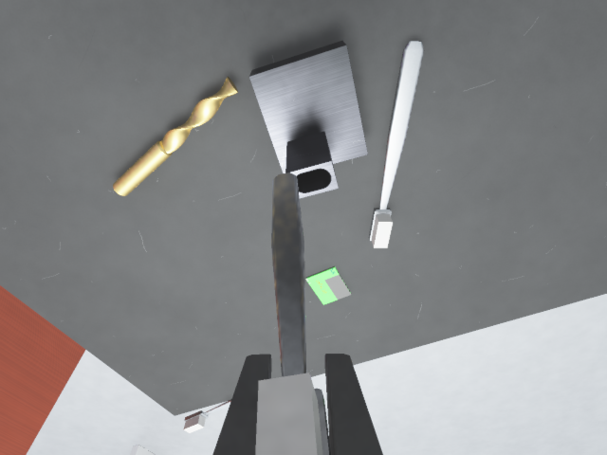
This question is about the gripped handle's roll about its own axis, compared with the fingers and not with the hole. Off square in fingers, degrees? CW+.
-9.6°

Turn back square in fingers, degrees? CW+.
+9.6°

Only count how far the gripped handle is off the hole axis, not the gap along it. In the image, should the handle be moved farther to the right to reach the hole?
Yes

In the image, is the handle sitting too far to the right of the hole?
No

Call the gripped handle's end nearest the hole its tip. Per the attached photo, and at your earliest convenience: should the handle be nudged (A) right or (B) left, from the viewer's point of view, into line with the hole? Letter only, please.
A

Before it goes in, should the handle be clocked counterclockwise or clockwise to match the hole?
counterclockwise

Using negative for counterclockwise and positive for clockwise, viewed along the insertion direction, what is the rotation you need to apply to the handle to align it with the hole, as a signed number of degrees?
-6.0°

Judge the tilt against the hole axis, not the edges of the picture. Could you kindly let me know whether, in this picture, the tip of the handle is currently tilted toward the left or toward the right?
The tip is tilted toward the left.

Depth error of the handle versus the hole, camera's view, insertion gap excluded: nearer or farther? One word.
nearer
